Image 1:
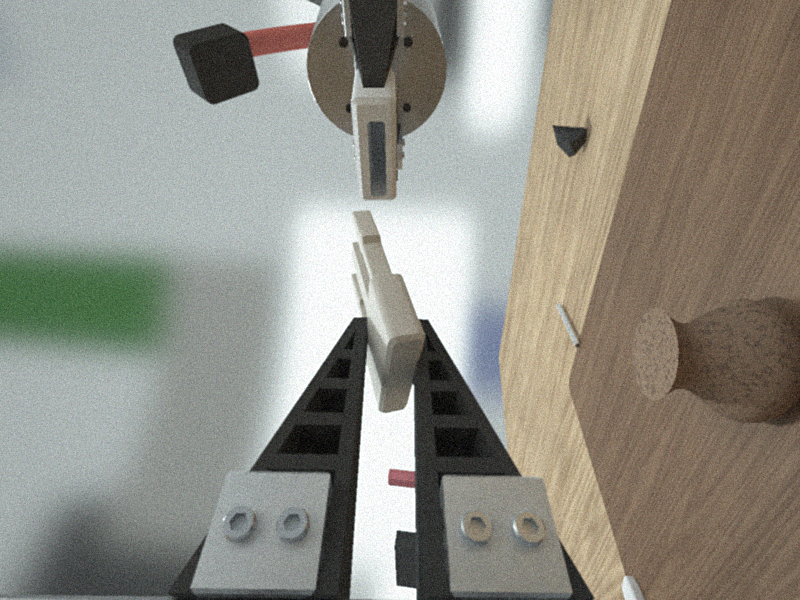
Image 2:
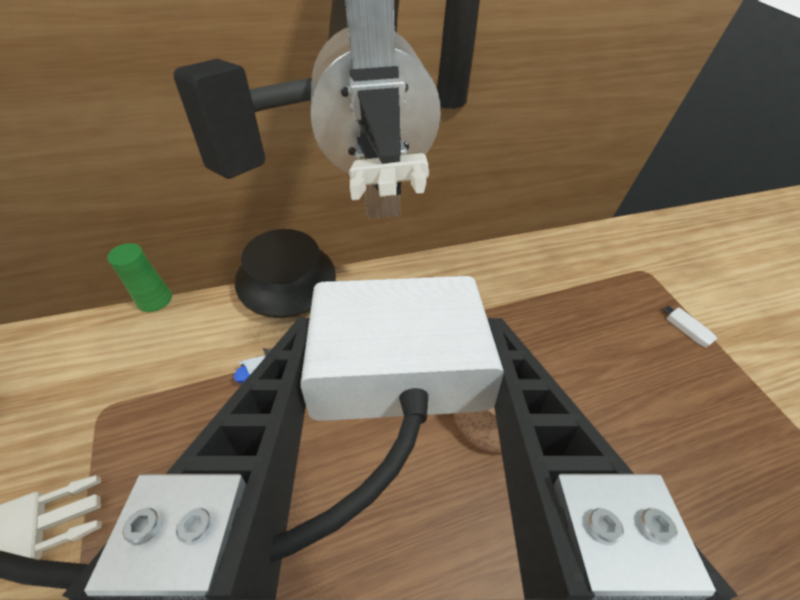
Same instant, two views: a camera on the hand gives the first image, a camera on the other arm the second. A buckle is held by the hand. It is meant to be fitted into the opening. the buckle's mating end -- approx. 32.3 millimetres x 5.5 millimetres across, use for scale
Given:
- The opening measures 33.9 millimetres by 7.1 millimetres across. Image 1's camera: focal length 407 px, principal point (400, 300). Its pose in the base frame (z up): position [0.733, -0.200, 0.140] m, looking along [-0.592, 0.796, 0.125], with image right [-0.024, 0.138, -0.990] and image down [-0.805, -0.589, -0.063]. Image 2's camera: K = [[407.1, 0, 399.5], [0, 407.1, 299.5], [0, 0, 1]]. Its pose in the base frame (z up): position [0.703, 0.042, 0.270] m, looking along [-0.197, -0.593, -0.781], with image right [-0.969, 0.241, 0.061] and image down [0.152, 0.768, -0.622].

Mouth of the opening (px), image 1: (377, 161)
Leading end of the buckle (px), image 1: (359, 247)
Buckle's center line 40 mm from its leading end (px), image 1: (391, 351)
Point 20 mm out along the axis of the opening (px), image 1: (377, 187)
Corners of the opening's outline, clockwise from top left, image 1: (366, 121), (384, 121), (386, 196), (371, 196)
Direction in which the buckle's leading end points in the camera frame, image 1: [-0.26, -0.75, 0.61]
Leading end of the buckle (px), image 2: (387, 189)
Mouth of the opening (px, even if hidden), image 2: (403, 298)
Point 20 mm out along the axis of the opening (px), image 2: (399, 258)
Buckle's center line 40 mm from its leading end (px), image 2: (389, 168)
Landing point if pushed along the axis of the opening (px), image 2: (395, 286)
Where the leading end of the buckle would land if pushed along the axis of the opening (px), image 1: (365, 156)
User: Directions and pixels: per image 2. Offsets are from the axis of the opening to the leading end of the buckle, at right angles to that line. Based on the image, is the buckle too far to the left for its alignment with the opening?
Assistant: Yes
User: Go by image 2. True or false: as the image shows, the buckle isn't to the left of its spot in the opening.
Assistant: False
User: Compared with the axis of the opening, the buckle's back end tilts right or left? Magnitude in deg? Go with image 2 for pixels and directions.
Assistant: Right, 3 deg
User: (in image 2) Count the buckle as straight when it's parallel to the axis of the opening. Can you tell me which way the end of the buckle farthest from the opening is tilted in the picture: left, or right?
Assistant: Right
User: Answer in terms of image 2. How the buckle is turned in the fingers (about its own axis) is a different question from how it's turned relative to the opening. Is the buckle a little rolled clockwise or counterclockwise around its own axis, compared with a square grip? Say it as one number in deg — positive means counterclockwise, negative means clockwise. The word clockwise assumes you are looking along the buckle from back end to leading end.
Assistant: -4
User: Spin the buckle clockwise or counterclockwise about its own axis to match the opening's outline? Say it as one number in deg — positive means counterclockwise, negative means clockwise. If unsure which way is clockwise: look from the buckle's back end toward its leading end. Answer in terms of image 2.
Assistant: 5
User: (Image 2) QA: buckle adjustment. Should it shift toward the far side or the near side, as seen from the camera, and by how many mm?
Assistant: Far side, 5 mm
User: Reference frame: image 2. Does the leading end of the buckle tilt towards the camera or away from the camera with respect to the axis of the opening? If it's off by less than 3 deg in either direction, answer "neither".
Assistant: Towards
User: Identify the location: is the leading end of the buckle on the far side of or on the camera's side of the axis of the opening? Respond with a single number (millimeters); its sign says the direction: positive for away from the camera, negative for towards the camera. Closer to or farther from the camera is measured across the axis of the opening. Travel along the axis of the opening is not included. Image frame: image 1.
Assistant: -2
